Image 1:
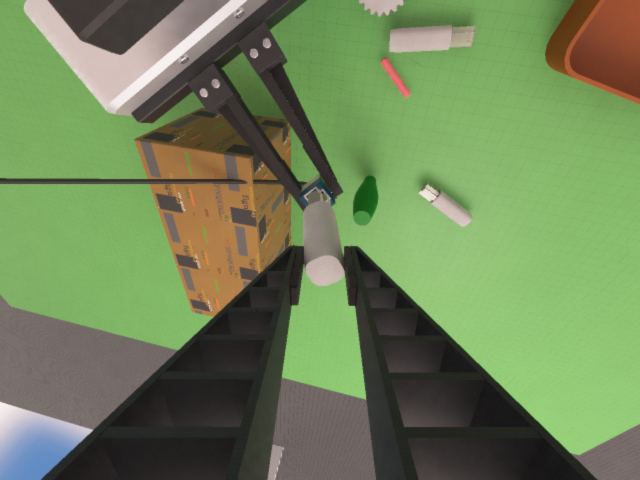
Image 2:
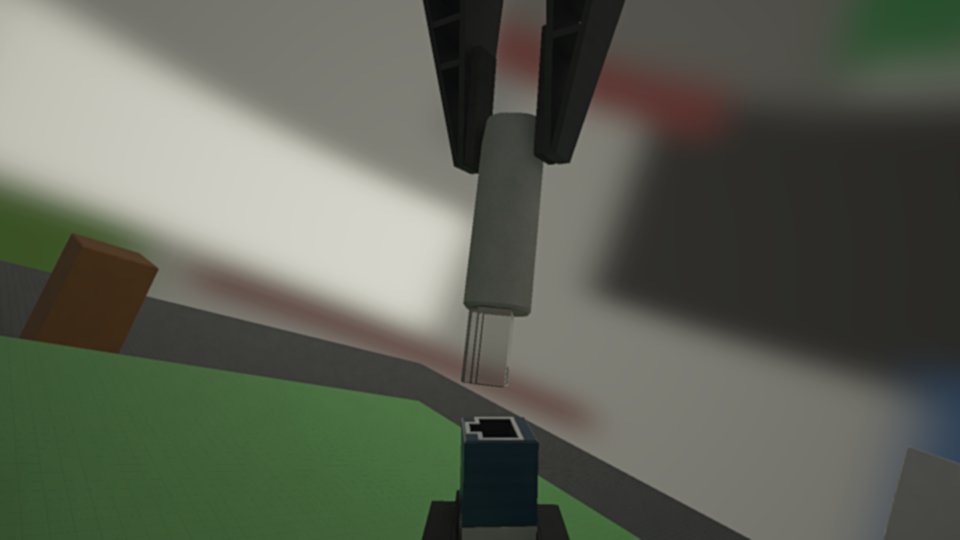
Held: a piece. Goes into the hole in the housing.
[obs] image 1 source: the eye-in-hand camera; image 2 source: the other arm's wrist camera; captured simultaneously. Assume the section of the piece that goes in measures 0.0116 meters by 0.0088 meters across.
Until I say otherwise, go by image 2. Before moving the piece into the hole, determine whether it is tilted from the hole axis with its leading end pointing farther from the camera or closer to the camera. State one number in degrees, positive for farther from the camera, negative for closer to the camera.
-12.3

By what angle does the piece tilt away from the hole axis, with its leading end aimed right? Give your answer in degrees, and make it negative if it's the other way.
-4.6

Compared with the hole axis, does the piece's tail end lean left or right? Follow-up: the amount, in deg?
right, 4.6°

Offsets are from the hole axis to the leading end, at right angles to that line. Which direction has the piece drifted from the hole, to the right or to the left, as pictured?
It has drifted to the left.

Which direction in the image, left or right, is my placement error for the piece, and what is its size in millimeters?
Left, 1.7 mm

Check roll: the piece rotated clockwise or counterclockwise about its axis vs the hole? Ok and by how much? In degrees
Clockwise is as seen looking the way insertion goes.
clockwise, 12.0°

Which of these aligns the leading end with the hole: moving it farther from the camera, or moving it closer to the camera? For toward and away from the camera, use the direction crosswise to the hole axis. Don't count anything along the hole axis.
farther

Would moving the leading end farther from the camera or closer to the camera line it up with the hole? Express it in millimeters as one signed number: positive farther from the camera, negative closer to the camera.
1.6
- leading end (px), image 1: [318, 200]
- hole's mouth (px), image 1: [317, 201]
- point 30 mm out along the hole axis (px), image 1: [316, 216]
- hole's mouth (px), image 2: [497, 427]
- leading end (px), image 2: [489, 385]
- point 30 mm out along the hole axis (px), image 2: [500, 280]
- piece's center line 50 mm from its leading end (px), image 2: [512, 157]
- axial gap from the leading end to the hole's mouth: 8.9 mm
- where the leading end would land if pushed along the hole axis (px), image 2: [488, 430]
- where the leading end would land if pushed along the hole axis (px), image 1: [318, 196]

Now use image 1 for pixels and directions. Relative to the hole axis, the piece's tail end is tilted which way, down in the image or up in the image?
down
